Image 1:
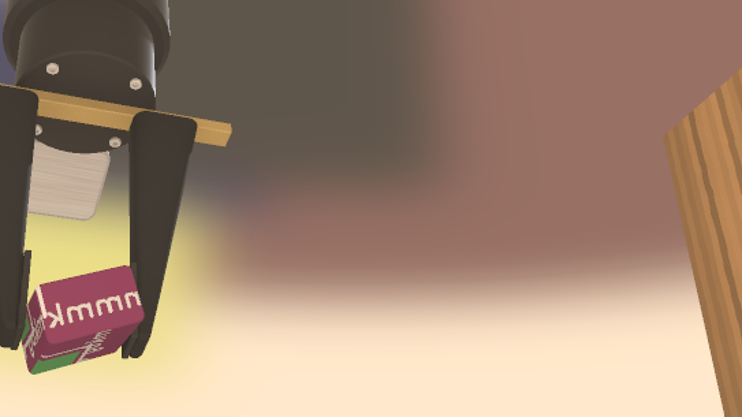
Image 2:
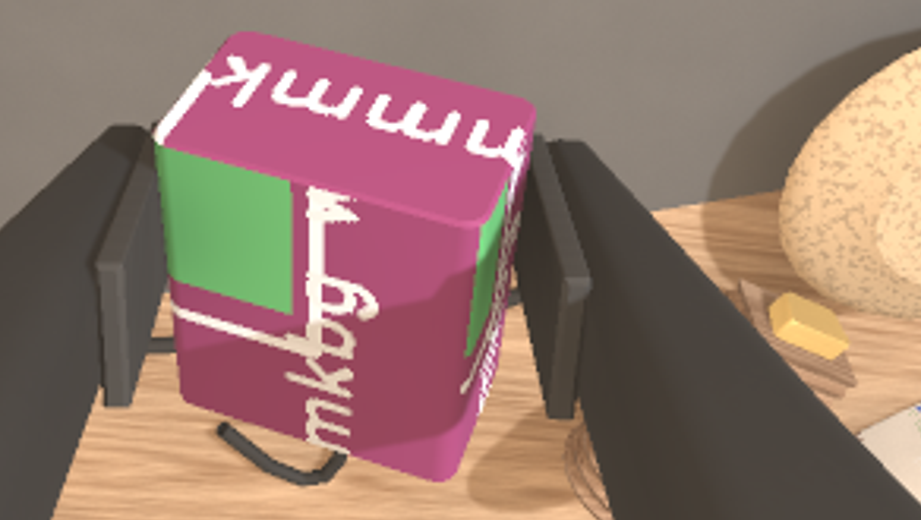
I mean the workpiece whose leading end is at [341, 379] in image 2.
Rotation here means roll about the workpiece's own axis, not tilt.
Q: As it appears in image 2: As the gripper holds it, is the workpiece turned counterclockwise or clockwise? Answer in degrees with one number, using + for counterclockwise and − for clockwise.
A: -20
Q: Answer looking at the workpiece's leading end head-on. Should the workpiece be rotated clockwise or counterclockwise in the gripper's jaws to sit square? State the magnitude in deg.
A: 20 deg clockwise
